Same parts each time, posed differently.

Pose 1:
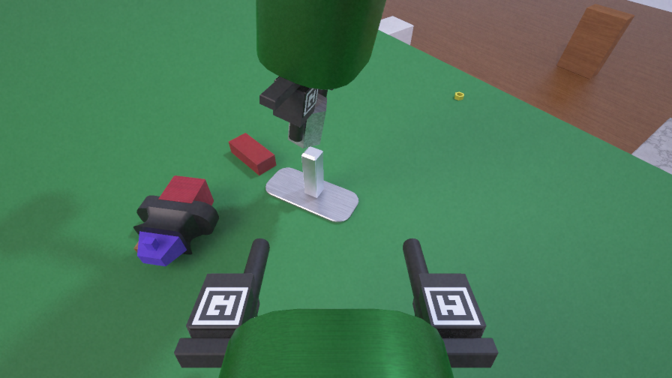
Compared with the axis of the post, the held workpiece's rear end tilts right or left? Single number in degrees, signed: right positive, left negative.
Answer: 9
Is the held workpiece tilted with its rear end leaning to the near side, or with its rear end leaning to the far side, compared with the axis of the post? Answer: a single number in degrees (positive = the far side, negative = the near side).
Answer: -5
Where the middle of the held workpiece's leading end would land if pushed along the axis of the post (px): [306, 155]

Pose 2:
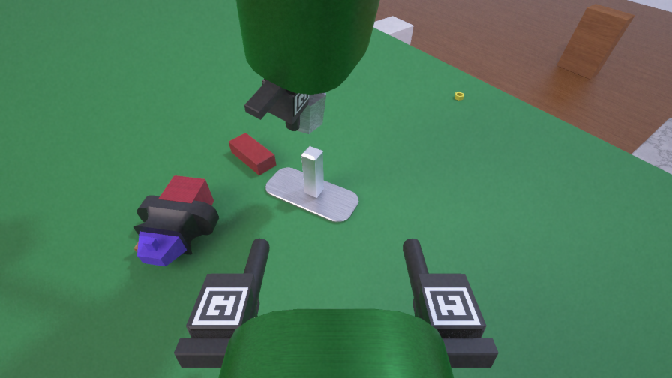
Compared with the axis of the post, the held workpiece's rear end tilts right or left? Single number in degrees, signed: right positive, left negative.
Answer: 4
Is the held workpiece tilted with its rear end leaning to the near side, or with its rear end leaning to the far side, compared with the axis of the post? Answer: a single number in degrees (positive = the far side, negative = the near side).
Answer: -17
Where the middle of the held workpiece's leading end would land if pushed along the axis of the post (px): [306, 151]

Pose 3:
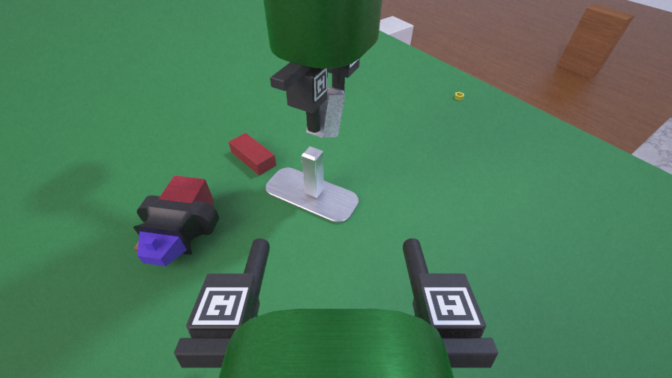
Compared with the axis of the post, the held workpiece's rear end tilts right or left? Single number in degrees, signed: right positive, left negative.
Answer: 10
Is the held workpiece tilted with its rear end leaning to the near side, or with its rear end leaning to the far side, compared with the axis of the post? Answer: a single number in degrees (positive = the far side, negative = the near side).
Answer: 17
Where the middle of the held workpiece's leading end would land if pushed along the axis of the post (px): [322, 149]

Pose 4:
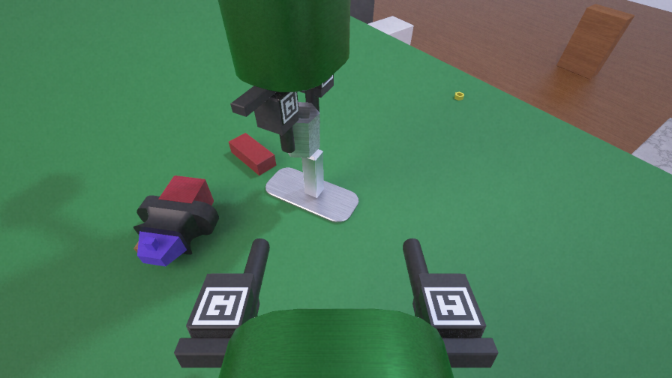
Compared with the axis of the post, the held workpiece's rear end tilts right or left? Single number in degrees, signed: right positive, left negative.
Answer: 2
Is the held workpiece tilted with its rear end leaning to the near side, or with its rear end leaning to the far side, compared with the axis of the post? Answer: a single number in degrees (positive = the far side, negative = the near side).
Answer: -1
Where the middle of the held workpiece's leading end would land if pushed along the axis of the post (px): [302, 159]

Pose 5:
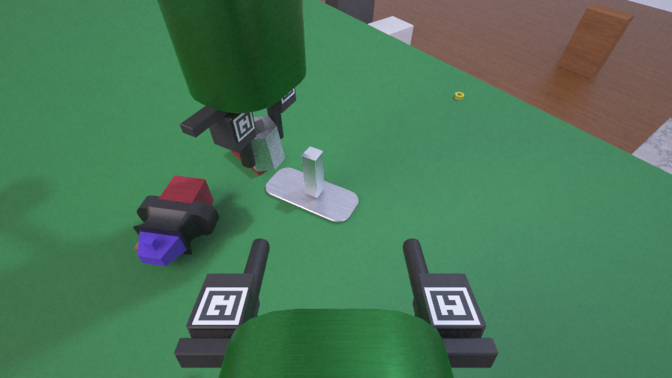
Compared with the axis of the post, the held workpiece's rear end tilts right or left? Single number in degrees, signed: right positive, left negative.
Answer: -5
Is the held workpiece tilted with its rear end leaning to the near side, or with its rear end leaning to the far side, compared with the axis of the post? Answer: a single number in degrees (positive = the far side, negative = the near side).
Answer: -2
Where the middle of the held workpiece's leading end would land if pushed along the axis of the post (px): [268, 163]

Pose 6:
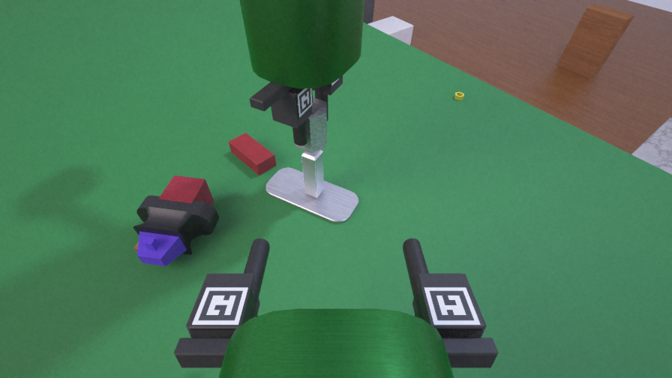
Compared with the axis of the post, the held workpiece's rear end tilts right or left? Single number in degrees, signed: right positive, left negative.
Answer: 0
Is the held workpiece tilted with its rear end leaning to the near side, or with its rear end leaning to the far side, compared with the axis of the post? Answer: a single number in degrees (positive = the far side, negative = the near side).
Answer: 0
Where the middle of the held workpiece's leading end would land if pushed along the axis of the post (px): [312, 151]

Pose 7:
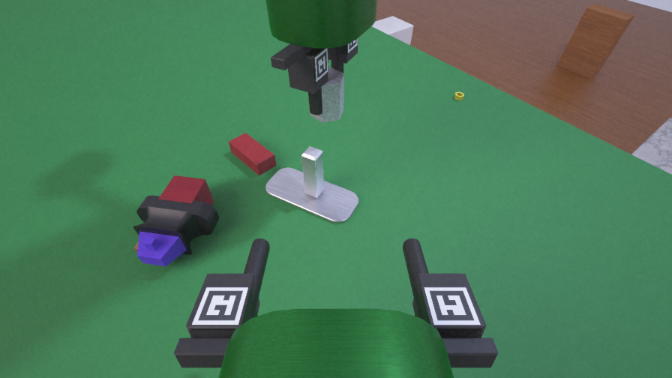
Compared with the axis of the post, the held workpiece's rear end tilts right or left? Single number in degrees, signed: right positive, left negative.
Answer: -1
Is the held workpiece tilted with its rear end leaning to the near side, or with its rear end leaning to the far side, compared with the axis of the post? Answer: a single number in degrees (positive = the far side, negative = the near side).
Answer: 1
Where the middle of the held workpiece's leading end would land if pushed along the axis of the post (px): [327, 135]

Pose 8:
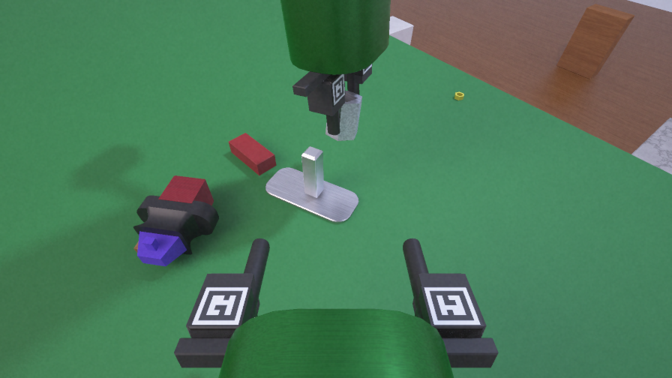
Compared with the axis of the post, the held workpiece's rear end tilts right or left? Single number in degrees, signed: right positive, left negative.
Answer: 5
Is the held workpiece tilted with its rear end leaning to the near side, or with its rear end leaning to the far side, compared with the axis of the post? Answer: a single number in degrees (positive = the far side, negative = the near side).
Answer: 9
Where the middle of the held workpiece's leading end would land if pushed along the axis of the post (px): [341, 138]
